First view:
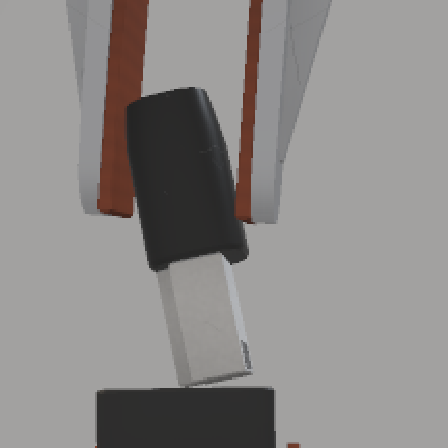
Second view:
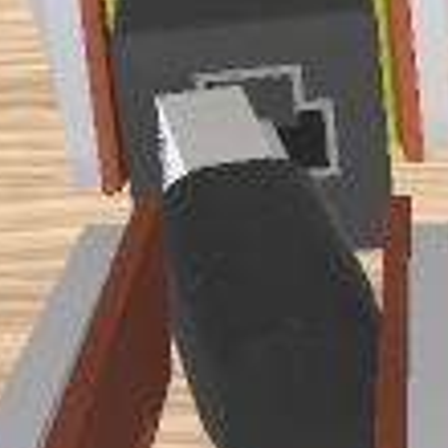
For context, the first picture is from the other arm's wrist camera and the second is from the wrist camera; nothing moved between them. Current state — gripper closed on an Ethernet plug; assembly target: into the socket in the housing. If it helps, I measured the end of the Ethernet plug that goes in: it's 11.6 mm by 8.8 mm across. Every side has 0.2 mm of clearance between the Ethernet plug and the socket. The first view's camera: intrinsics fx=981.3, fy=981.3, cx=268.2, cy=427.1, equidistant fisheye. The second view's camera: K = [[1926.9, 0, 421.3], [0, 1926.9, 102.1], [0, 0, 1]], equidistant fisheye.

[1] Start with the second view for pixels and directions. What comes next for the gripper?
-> Swing the Ethernet plug's rear end 11° to the left, pivoting on its tip. Turn it 4° anticlockwise, as seen from its rear end. Shift the Ethernet plug 4.3 mm to the right. Then push it straight in.

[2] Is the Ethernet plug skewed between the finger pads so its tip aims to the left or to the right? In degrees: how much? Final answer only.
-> 16° left
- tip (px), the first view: x=224, y=378
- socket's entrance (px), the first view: x=191, y=388
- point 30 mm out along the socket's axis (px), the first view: x=189, y=156
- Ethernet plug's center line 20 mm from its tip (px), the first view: x=193, y=226
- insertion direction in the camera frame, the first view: [0.01, 1.00, 0.03]
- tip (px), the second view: x=202, y=155
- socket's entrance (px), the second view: x=256, y=145
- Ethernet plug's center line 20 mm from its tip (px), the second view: x=254, y=281
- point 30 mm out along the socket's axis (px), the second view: x=263, y=348
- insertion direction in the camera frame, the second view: [-0.09, -0.43, 0.90]
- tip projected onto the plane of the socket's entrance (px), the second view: x=202, y=149
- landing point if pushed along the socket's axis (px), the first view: x=224, y=387

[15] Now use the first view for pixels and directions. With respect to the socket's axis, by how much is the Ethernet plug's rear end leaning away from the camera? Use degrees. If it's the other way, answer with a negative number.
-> 2

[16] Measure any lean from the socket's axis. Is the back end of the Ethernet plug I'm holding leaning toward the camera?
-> No.
